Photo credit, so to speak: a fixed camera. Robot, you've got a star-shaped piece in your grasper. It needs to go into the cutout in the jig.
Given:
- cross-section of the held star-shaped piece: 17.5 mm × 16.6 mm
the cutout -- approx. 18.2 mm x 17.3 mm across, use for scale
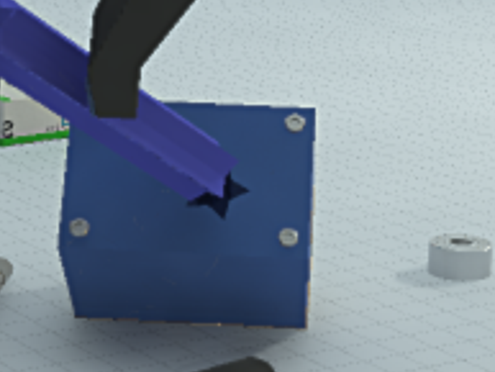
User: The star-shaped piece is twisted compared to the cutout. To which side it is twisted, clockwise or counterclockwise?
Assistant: Counterclockwise
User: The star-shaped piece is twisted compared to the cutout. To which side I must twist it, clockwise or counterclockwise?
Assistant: Clockwise
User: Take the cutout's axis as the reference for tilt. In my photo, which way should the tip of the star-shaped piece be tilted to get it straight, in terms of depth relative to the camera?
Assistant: Away from the camera
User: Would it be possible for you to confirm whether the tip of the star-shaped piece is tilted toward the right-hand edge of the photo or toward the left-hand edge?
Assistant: It is tilted toward the right-hand edge.
